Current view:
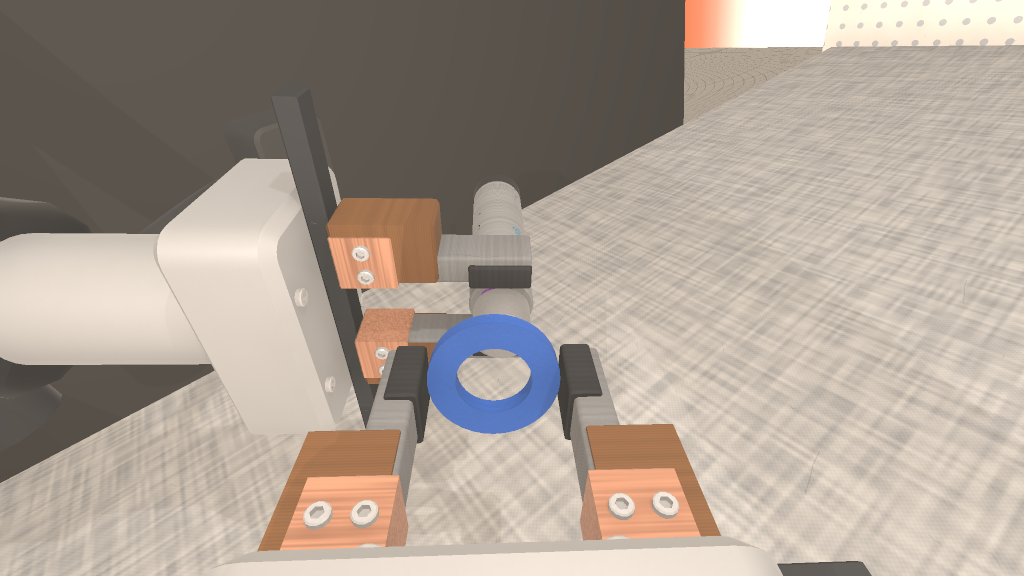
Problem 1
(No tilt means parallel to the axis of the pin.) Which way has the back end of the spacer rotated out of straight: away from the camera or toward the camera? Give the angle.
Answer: Toward the camera, 13°
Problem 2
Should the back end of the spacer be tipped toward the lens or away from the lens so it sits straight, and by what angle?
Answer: Away from the lens, 13°
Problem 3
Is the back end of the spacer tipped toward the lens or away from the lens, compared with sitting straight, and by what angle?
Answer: Toward the lens, 13°
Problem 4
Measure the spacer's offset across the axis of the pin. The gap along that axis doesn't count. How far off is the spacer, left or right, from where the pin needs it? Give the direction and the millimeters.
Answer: 2.7 mm left
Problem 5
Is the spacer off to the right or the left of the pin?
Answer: It's off to the left.
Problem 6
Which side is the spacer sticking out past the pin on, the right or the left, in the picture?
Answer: left
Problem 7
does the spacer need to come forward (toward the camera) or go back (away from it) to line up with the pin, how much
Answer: forward, 1.2 mm
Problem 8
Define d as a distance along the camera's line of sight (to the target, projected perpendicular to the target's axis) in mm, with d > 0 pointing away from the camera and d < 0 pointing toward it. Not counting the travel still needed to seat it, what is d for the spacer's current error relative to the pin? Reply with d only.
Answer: 1.2
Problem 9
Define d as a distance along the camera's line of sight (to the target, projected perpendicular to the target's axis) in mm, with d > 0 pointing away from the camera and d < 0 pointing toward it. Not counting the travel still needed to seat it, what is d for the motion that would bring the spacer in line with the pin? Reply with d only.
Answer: -1.2
